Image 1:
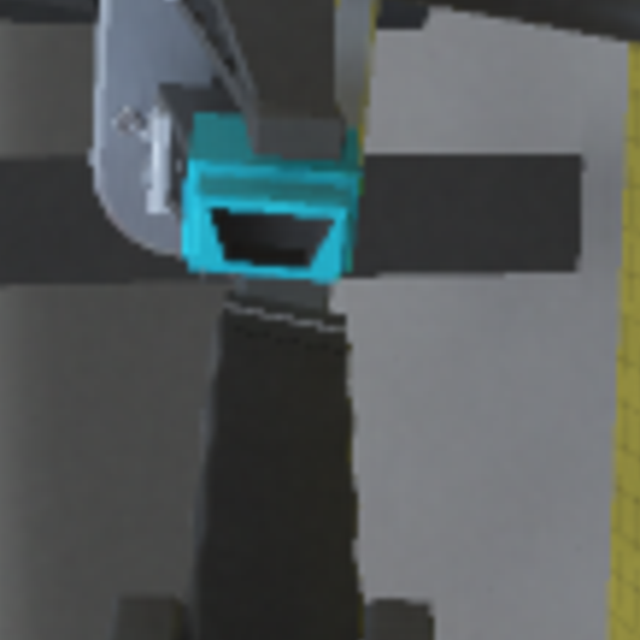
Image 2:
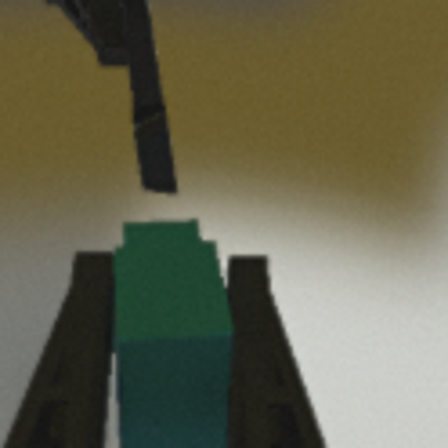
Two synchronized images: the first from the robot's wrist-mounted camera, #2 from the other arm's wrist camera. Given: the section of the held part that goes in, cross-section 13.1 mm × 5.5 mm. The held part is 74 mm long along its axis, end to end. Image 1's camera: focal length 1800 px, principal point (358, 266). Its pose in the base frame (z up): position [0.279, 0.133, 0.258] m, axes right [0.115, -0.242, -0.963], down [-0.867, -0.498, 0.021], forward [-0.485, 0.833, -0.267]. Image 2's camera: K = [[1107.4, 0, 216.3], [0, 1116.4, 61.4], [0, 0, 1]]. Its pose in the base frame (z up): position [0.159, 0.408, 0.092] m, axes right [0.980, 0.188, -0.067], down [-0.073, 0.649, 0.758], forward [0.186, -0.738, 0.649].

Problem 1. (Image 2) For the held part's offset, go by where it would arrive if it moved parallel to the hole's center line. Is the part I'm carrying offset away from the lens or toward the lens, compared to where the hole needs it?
It's offset toward the lens.
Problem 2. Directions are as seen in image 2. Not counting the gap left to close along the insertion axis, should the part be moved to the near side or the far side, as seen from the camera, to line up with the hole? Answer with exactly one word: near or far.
far
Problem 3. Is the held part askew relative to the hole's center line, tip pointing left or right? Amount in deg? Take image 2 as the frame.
0.0 deg
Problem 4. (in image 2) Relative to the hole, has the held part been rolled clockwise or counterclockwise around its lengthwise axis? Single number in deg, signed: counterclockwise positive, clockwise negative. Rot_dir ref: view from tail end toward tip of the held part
-7.7
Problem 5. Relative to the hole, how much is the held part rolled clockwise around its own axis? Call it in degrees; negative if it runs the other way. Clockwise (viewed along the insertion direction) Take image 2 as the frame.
7.7
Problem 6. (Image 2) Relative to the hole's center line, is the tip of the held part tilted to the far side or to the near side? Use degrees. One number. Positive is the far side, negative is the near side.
0.0
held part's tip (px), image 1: (280, 323)
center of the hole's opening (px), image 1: (269, 239)
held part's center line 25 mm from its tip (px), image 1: (277, 444)
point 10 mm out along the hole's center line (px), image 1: (268, 275)
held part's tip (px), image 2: (156, 164)
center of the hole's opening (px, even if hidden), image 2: (159, 274)
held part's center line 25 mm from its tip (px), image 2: (146, 85)
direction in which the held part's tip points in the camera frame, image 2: [0.12, 0.47, -0.88]
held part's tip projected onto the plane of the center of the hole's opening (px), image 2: (169, 265)
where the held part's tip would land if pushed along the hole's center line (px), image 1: (282, 231)
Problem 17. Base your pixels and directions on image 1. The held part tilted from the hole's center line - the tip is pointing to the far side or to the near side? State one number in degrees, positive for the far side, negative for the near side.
0.0
